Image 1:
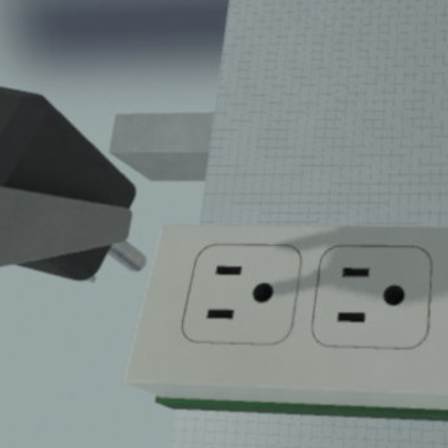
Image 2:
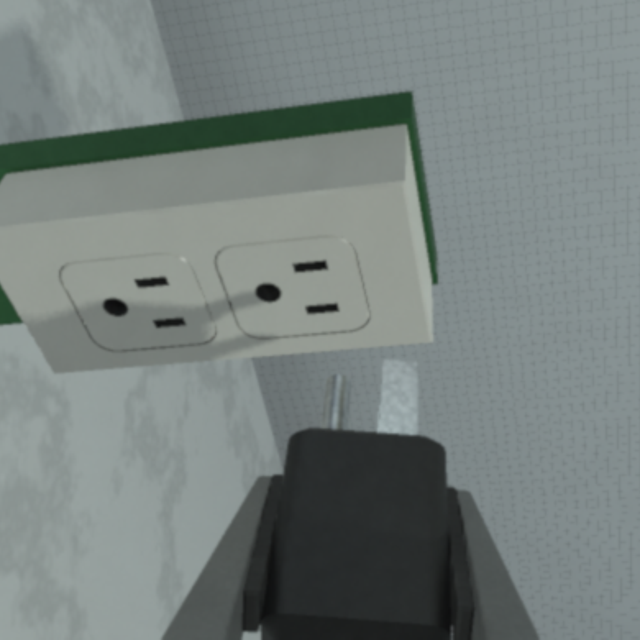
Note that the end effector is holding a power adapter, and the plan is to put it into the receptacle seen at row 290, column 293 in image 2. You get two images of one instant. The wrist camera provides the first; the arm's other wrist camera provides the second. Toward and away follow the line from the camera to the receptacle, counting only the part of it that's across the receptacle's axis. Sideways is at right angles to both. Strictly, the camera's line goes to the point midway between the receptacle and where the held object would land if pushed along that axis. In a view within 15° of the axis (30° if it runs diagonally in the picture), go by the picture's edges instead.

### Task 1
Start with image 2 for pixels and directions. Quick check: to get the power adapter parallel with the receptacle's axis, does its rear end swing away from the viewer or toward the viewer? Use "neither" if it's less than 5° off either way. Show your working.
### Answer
If it were straight, the power adapter would be seen about 49° from end-on
It's seen about 49° from end-on
Its rear end leans 49 - 49 = 0°
So: neither

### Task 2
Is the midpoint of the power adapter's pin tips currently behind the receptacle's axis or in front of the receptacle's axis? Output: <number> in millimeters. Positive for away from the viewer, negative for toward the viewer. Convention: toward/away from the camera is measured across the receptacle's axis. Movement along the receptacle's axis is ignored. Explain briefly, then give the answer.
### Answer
Image 2: tip at [370, 383], receptacle at [293, 290]
Image 1: tip at [116, 257], receptacle at [242, 292]
Let g be the gap along the axis, d the offset away from image 2's camera, and s the offset to the right in image 2
s ≈ 17.5 mm
In image 2 it looks 14.8 mm out along the axis: 0.68 g + 0.73 d - 0.05 s = 14.8
In image 1 it looks 14.5 mm across the axis (down is positive): -0.91 d + 0.4 s = 14.5
Solving: g = 31.9 mm, d = -8.2 mm
So: -8.2

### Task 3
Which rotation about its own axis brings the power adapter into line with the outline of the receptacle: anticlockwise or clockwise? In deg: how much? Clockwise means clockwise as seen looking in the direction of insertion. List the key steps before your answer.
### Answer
Across its tip, its midline runs from [326, 380] to [414, 386]
Matched to the receptacle, that would run from [327, 386] to [413, 379]
So it's rolled about 12° clockwise
So: 12° anticlockwise
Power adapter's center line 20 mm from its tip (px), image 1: [66, 221]
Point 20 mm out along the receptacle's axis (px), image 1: [215, 265]
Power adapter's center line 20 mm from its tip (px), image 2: [364, 473]
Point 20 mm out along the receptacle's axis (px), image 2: [282, 356]
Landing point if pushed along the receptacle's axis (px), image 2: [376, 271]
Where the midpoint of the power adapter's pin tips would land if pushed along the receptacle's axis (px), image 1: [174, 301]
